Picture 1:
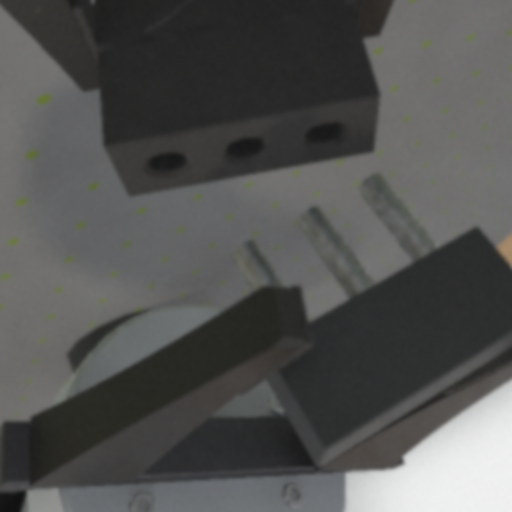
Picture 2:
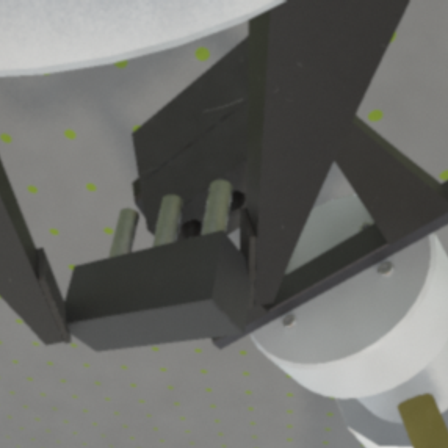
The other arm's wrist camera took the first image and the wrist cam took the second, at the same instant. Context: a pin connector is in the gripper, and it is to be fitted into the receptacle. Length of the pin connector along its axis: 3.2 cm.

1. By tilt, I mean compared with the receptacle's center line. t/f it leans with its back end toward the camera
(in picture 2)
false

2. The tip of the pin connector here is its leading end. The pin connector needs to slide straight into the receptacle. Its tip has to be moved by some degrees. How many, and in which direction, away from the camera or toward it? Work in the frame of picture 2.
8 degrees, away from the camera.

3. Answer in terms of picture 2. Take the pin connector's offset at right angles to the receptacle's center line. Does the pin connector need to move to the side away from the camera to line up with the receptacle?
Yes

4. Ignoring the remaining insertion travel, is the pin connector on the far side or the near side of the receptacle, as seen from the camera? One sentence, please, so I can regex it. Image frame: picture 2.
It is on the near side.

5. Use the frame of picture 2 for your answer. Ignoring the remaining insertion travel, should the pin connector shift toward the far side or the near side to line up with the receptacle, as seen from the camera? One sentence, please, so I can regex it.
It should shift toward the far side.

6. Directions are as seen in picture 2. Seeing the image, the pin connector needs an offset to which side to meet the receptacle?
The right

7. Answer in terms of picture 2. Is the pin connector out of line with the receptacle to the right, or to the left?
left

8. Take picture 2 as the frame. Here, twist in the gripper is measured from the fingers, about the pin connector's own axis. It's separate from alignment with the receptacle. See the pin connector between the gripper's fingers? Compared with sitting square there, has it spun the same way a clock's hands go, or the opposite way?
It has spun the opposite way to a clock's hands, by 29°.

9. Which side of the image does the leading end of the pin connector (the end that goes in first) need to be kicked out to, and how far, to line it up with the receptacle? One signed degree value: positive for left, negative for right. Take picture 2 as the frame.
20°

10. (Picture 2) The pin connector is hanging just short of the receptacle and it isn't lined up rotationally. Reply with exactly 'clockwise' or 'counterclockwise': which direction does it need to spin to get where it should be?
counterclockwise
